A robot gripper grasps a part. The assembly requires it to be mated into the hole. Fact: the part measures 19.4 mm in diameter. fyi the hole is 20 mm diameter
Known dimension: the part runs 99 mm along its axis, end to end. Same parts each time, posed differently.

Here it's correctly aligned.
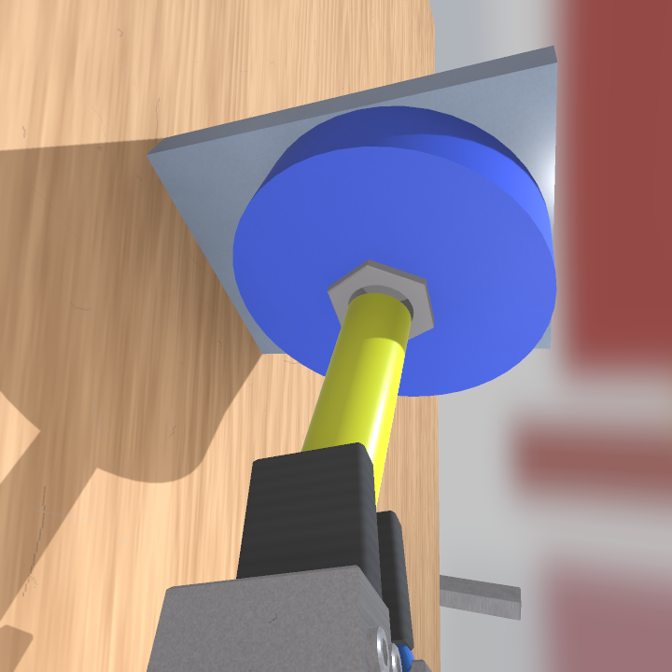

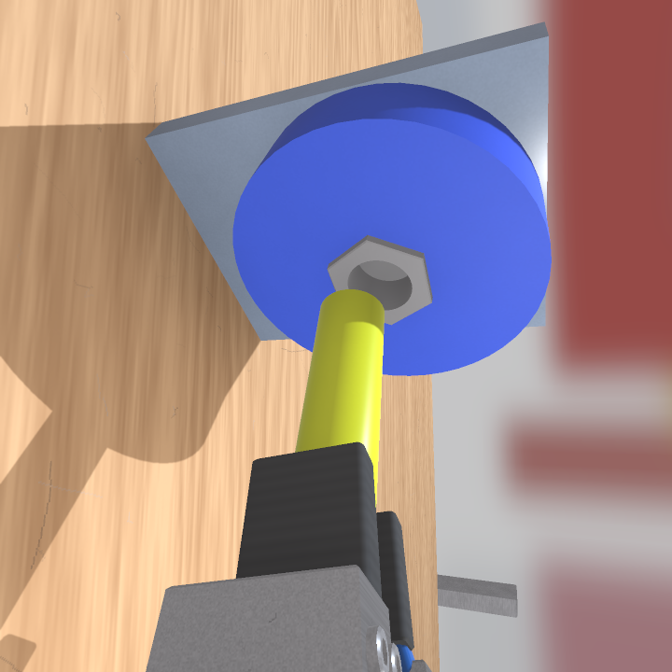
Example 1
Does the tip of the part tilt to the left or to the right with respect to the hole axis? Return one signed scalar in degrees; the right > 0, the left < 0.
-6.5

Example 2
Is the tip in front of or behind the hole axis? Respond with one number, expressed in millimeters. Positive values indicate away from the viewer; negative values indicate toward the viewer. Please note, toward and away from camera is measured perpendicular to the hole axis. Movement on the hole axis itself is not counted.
3.7
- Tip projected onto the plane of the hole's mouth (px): (358, 290)
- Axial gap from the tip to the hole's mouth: 10.4 mm

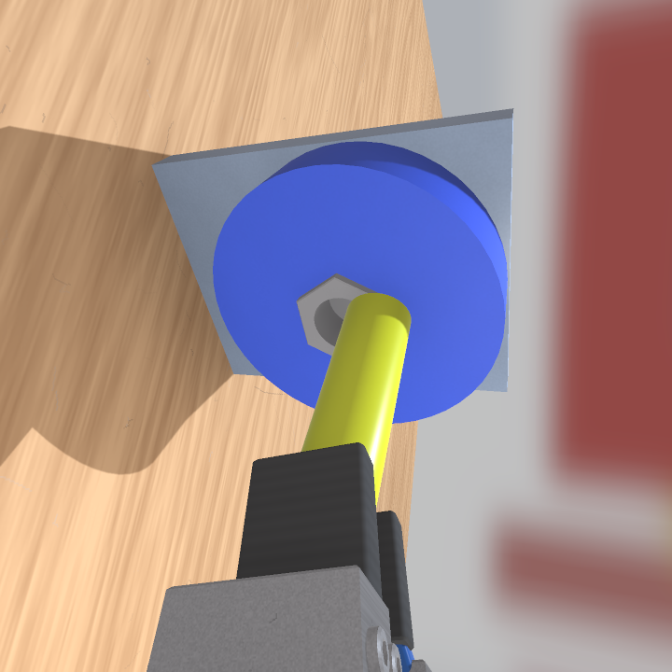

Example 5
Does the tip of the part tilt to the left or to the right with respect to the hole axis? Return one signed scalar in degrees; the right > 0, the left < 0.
-7.1

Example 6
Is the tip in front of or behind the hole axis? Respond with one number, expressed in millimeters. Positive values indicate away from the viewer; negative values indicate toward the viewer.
-11.1
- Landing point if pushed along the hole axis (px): (381, 311)
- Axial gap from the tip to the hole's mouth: 3.3 mm

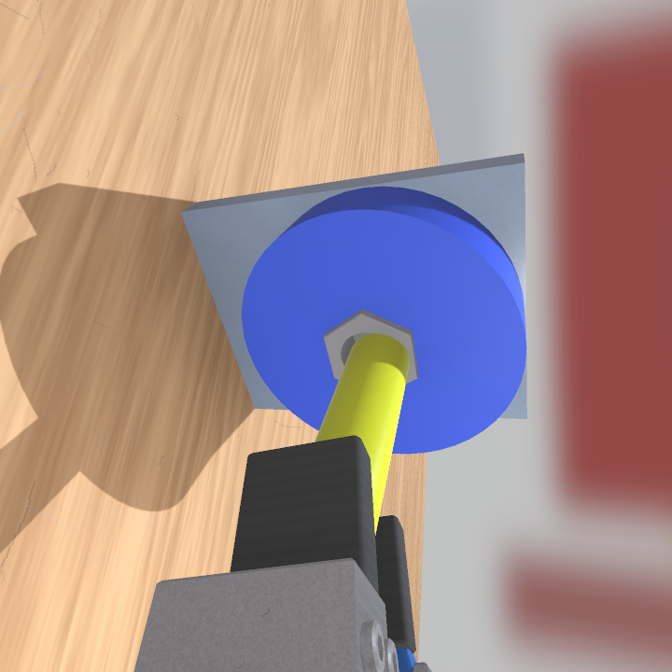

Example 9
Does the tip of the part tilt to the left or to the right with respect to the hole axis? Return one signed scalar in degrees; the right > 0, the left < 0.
-2.5

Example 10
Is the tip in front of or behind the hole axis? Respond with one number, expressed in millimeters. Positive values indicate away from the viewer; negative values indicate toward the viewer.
-3.6
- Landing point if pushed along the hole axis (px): (381, 353)
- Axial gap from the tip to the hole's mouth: 3.1 mm

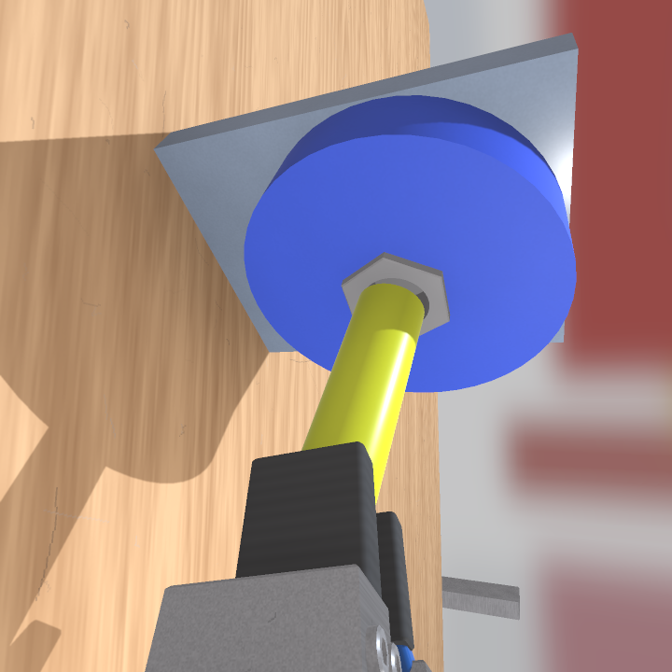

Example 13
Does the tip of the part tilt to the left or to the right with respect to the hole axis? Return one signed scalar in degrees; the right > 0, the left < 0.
4.2

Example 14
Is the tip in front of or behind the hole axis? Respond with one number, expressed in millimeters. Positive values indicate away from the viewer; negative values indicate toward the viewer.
-2.1
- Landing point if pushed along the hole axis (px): (392, 298)
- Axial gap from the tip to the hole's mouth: 4.1 mm
